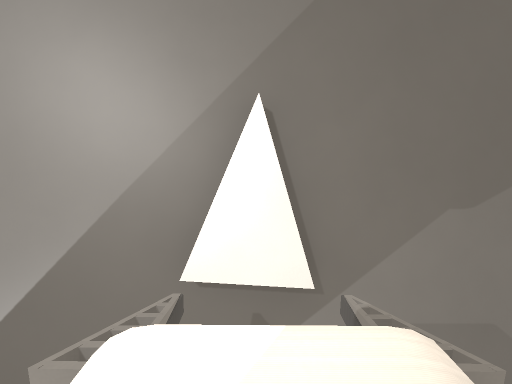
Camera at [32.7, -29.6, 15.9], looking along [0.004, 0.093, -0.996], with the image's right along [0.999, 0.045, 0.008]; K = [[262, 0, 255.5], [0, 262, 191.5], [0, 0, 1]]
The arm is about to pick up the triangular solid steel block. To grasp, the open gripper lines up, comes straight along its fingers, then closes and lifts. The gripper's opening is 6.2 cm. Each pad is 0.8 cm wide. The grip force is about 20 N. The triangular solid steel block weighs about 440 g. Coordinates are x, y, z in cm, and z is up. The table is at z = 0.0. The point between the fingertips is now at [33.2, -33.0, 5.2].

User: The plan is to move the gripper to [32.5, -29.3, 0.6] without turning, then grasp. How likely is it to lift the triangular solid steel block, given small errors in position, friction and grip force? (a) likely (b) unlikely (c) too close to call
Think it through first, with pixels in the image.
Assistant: Open fingertips: [197, 210] and [303, 211]
Their height above the table: 0.6 cm
Way in: clear.
The fingers overlap it by 1.0 cm from their tips.
Width at the pads: 5.0 cm
Once gripped, the pads press on it about 20° from head-on.
Weight: about 440 g
Center of mass: [251, 217]
The pads can hold that.
Answer: a

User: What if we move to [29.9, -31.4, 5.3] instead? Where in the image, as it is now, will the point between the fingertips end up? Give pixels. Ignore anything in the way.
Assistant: [180, 259]

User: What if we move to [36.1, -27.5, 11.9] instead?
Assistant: [473, 97]

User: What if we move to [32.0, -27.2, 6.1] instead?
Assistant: [239, 153]
